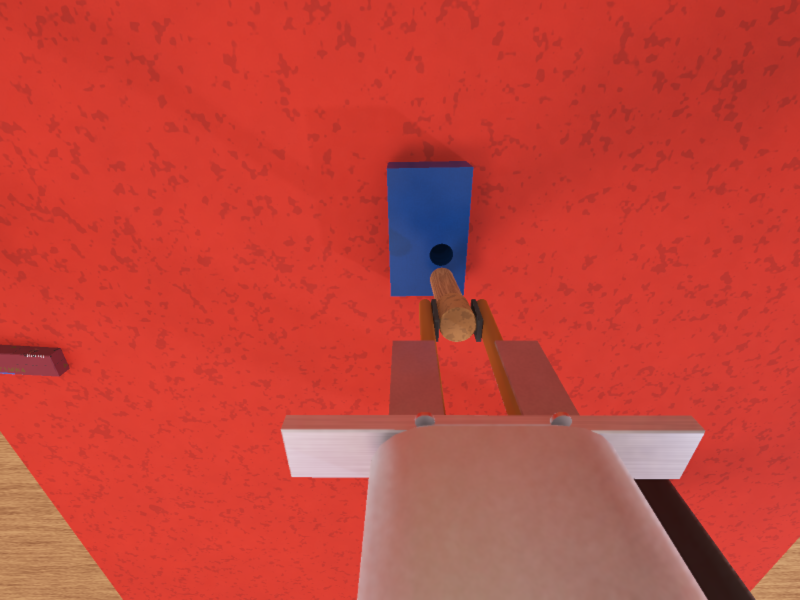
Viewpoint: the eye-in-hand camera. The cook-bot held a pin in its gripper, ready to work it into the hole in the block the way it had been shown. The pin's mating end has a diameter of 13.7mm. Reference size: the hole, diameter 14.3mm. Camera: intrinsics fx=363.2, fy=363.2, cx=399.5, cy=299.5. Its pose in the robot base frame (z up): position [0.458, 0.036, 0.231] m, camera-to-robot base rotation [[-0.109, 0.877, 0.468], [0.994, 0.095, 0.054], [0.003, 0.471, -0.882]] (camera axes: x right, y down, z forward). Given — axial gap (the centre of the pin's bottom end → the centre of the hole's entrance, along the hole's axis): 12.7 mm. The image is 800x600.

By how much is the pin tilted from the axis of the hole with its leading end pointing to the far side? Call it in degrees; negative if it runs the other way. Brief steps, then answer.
If it were straight, the pin would be seen about 26° from end-on
It's seen about 18° from end-on
Its tail end leans 26 - 18 = 8° to the near side, so its leading end points to the far side
Final answer: 8
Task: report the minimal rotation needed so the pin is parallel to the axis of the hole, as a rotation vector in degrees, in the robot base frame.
[-1, 8, 0]
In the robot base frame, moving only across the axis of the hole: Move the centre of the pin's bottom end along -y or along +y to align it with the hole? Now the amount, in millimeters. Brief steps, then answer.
Move right ≈ 3.5 mm, along [-0.39, 0.92, 0.00]
Move to the far side ≈ -9.3 mm, along [0.92, 0.39, 0.00]
y: 3.5 × 0.92 + -9.3 × 0.39 = -0.4 mm
Final answer: 0.4 mm -y
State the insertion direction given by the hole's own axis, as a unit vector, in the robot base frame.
[0.00, 0.00, -1.00]
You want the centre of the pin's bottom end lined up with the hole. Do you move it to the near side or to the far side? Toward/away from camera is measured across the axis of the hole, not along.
near side
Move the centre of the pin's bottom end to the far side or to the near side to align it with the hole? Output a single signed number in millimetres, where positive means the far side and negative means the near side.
-9.3
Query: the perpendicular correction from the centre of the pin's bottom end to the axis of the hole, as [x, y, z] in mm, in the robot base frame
[-9.9, -0.4, 0.0]
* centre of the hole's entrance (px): x=441, y=254
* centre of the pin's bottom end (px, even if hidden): x=441, y=278
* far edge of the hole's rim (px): x=444, y=265
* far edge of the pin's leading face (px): x=444, y=287
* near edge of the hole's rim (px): x=438, y=244
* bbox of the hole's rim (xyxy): [429, 243, 453, 265]
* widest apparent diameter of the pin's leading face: 21 px
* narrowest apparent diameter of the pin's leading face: 19 px
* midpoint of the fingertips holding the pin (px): x=452, y=308
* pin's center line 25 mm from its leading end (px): x=446, y=292
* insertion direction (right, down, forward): [0.00, -0.47, 0.88]
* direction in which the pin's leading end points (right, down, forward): [0.00, -0.35, 0.94]
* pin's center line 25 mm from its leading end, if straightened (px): x=446, y=298
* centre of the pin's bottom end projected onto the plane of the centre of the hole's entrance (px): x=439, y=270
